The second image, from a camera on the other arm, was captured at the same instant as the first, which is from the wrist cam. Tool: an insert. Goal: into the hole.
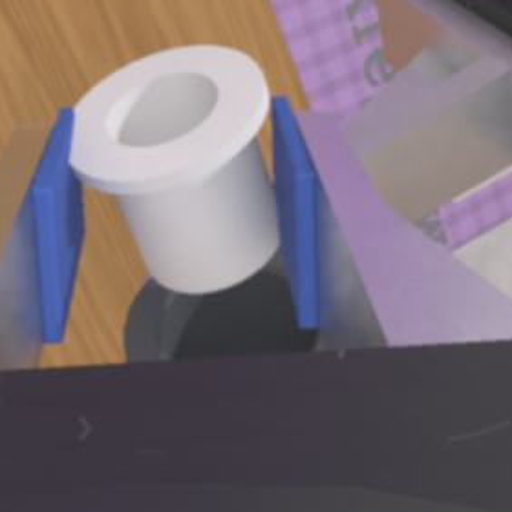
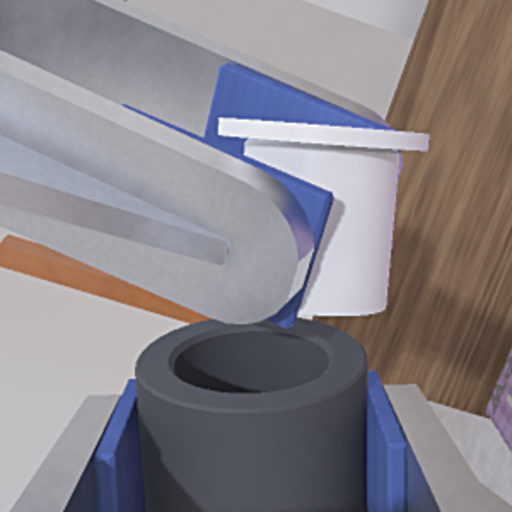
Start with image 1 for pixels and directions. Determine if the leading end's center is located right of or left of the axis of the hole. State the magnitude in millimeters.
Left, 1.9 mm
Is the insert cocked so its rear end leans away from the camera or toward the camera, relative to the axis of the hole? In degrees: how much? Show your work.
If it were straight, the insert would be seen about 47° from end-on
It's seen about 49° from end-on
Its rear end leans 49 - 47 = 2° away from the camera, so its leading end points toward the camera
Final answer: Away, 2°
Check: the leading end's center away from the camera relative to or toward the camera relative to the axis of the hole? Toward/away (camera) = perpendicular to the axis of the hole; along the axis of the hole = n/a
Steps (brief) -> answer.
Image 1: leading end at (214, 236), hole at (238, 321)
Image 2: leading end at (310, 300), hole at (251, 356)
Let g be the gap along the axis, d the offset away from image 1's camera, and s the offset to the right in image 1
s ≈ -1.9 mm
In image 1 it looks 10.9 mm out along the axis: 0.67 g + 0.74 d + 0.01 s = 10.9
In image 2 it looks 6.7 mm out along the axis: 0.91 g - 0.17 d - 0.37 s = 6.7
Solving: g = 8.0 mm, d = 7.5 mm
Final answer: Away
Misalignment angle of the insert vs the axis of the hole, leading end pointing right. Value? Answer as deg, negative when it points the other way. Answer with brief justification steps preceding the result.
Leading end at (214, 236)
20 mm back along its center line: (166, 118)
If it were straight, that would be at (200, 114)
The difference has a component of 33.8 px left
At about 8.23 px/mm, that's 33.8 / 8.23 = 4.1 mm
Its rear end leans asin(4.1 / 20) = 12° that way, so its leading end points right
Final answer: 12
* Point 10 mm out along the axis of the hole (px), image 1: (232, 264)
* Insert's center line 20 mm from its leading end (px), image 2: (322, 140)
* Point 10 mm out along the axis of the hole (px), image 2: (248, 283)
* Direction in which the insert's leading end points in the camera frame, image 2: [-0.08, 0.99, 0.13]
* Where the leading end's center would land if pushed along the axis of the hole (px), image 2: (311, 358)
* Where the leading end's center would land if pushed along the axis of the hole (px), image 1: (219, 280)
